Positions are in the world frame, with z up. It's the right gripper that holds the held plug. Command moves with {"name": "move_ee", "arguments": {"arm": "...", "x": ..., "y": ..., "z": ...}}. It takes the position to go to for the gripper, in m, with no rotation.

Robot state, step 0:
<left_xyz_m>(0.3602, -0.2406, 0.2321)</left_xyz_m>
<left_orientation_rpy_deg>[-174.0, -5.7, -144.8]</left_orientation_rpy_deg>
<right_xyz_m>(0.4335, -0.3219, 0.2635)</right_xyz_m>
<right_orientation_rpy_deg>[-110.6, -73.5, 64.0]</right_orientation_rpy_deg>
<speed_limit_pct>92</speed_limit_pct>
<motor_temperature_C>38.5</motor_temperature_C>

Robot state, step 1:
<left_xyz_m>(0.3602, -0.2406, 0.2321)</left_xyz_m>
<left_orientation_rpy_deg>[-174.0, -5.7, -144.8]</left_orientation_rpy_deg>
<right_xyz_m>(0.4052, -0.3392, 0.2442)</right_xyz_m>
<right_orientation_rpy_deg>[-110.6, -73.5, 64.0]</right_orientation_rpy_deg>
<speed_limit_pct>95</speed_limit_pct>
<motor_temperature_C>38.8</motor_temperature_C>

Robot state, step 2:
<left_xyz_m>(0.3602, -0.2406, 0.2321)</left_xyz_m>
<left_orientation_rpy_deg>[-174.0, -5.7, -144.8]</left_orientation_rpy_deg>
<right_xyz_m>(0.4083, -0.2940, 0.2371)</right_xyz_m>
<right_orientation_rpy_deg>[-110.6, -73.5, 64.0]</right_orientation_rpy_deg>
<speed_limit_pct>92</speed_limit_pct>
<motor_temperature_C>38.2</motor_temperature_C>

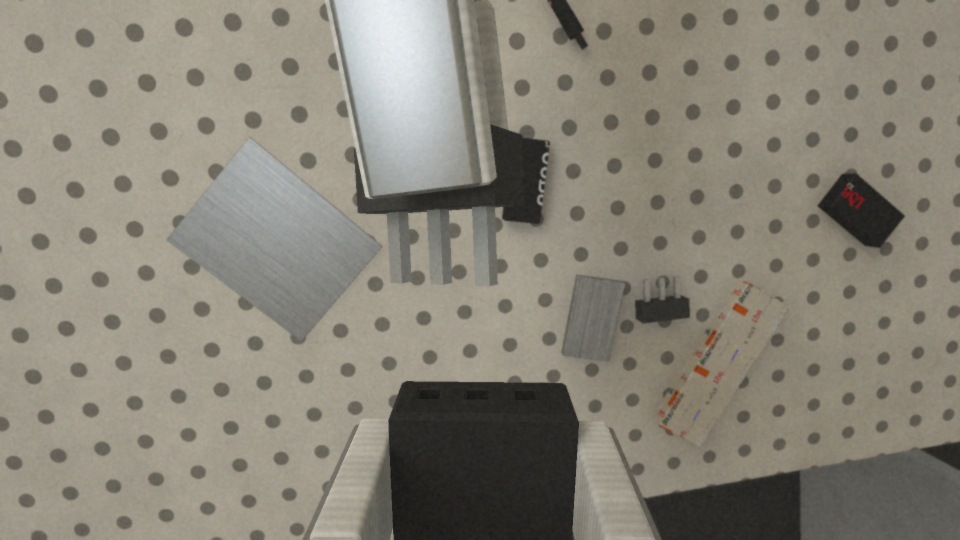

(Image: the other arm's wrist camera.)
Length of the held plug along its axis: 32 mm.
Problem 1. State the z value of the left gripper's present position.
0.2321 m
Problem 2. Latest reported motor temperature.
38.2 C
